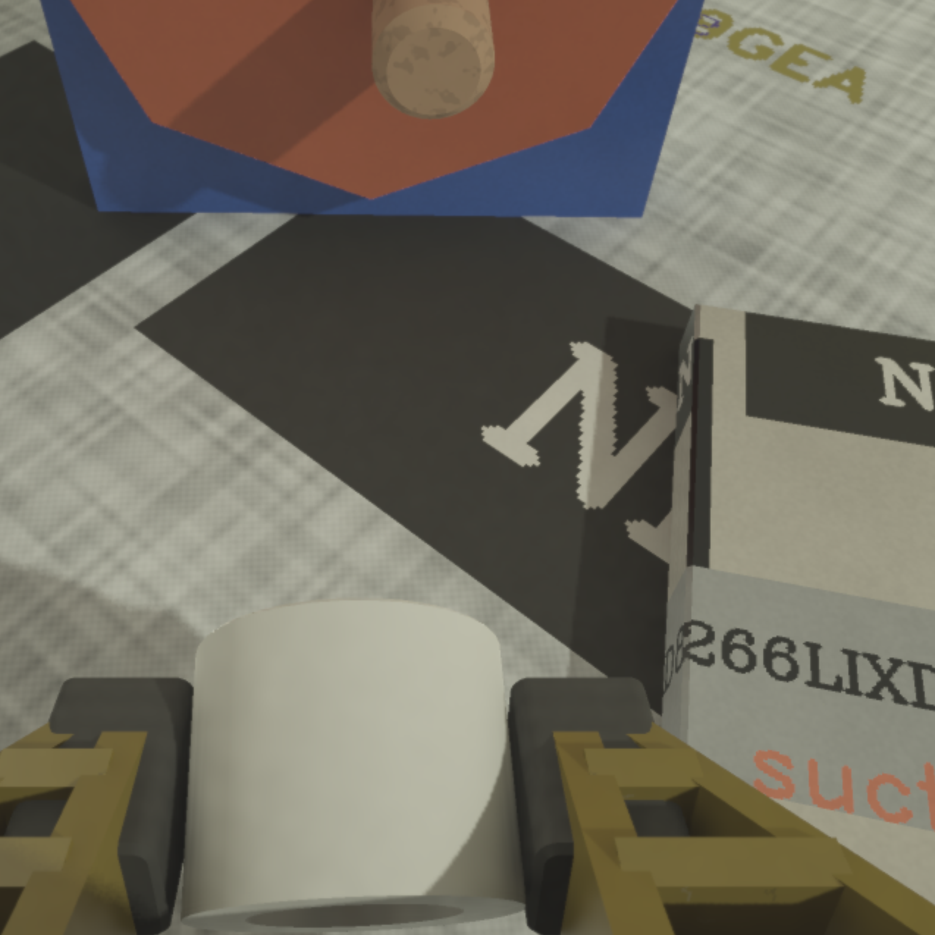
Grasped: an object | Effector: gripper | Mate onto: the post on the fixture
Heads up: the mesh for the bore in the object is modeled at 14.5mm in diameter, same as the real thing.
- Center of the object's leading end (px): (348, 654)
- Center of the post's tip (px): (433, 73)
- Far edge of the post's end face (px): (432, 114)
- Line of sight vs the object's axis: 71°

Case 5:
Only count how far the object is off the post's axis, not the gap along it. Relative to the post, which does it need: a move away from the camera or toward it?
toward
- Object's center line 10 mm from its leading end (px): (351, 789)

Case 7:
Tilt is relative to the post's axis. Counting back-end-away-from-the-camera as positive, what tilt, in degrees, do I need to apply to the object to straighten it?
-6 degrees

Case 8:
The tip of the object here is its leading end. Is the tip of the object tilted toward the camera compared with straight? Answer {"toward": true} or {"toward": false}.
{"toward": true}
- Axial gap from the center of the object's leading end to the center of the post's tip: 66.6 mm

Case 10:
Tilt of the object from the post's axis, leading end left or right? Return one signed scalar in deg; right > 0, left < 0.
-2

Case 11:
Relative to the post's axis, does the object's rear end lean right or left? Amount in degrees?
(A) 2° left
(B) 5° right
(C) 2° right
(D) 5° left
C
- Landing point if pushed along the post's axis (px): (361, 128)
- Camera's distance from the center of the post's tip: 11.6 cm
